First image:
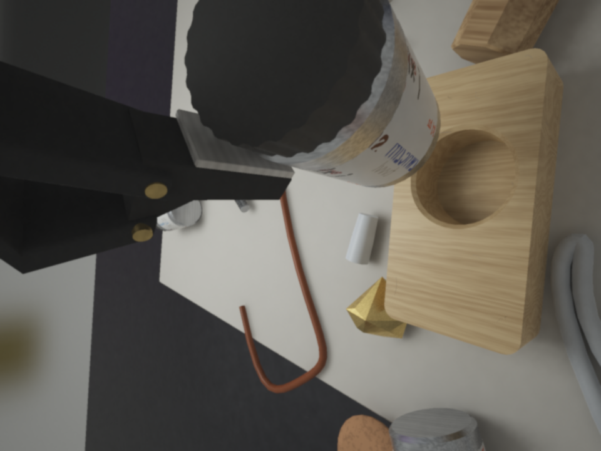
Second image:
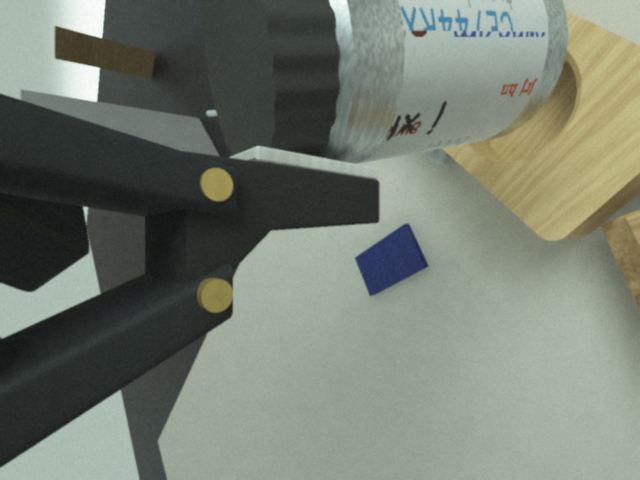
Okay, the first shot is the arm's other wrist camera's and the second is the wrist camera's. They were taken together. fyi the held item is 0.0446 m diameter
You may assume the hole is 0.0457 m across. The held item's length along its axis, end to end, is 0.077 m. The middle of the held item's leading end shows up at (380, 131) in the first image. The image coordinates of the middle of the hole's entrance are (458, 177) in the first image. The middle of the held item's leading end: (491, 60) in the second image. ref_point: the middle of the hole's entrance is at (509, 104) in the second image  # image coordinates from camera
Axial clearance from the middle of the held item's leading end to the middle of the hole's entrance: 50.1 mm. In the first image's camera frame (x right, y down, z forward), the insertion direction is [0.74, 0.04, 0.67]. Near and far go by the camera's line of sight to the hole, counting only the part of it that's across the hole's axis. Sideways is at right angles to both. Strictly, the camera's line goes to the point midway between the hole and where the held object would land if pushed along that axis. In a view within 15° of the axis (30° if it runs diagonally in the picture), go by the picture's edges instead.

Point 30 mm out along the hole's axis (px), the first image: (428, 167)
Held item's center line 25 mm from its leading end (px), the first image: (357, 113)
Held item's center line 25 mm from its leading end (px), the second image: (427, 63)
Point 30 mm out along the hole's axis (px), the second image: (473, 89)
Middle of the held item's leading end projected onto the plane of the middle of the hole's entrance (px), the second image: (552, 94)
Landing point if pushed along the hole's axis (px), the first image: (438, 155)
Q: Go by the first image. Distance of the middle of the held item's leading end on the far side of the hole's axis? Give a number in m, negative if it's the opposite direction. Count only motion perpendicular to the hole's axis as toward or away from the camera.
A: +0.0143
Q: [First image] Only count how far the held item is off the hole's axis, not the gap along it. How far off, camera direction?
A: 14.3 mm too far from the camera.
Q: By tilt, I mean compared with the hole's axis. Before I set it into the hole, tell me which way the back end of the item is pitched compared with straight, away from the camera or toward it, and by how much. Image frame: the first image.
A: Toward the camera by 16°
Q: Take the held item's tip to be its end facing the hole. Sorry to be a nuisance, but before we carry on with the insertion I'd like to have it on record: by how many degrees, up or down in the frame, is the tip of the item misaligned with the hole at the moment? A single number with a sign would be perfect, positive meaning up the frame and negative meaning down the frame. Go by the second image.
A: +17°
